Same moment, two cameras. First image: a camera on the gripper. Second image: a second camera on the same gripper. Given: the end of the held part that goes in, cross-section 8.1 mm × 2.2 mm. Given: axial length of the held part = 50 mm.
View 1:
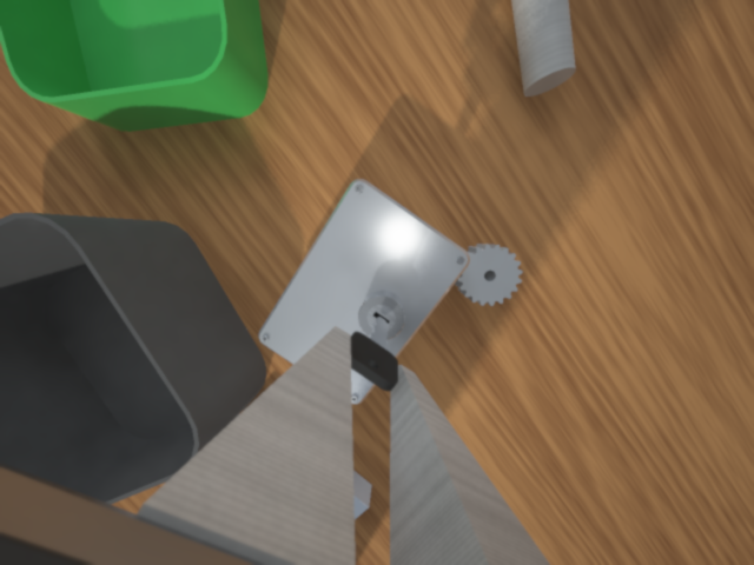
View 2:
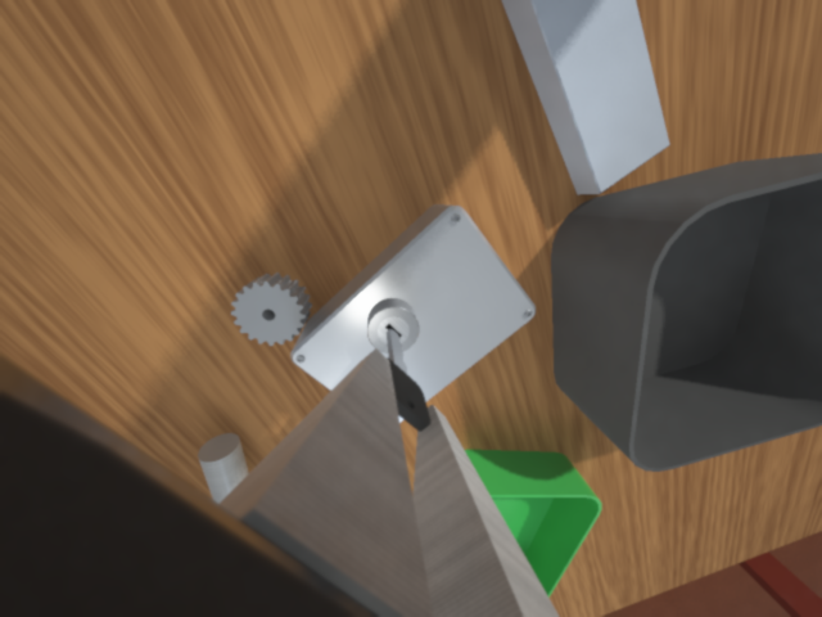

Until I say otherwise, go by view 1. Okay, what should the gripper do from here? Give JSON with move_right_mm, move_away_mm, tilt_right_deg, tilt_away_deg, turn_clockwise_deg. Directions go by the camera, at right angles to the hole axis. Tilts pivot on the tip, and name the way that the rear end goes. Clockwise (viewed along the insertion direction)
{"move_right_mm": 0.0, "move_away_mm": 0.0, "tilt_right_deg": 0, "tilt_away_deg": 0, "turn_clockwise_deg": 0}
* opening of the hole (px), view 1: (381, 318)
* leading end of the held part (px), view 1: (380, 319)
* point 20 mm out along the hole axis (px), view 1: (377, 333)
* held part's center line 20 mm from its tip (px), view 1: (377, 335)
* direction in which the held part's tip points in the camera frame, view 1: [0.09, -0.18, 0.98]
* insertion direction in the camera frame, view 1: [0.09, -0.18, 0.98]
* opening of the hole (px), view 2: (393, 331)
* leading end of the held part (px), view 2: (393, 333)
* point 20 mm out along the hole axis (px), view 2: (397, 354)
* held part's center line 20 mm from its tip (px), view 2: (397, 357)
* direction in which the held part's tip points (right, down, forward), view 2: [-0.13, -0.36, 0.92]
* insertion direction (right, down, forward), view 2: [-0.13, -0.36, 0.92]
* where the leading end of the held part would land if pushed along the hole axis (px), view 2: (393, 331)
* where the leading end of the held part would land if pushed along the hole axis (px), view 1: (381, 318)
